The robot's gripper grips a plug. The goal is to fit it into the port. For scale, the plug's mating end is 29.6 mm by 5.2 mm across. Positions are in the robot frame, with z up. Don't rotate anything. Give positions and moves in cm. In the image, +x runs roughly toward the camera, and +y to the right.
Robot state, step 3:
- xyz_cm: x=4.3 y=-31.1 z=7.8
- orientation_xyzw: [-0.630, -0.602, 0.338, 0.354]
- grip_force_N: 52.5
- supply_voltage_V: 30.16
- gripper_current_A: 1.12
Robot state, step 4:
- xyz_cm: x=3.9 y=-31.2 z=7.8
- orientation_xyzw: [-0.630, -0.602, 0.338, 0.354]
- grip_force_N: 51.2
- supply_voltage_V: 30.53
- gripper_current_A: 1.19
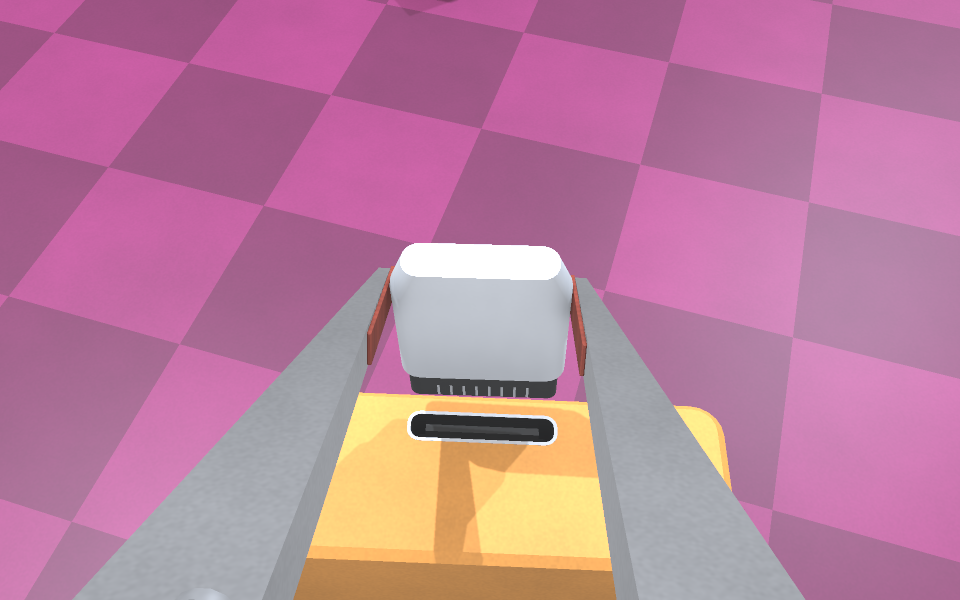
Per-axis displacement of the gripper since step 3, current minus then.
x=-0.4 y=-0.1 z=0.0

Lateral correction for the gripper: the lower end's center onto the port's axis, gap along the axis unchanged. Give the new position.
x=4.4 y=-31.2 z=7.8

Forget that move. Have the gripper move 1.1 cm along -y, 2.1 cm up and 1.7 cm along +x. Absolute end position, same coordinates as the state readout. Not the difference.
x=5.6 y=-32.3 z=9.9
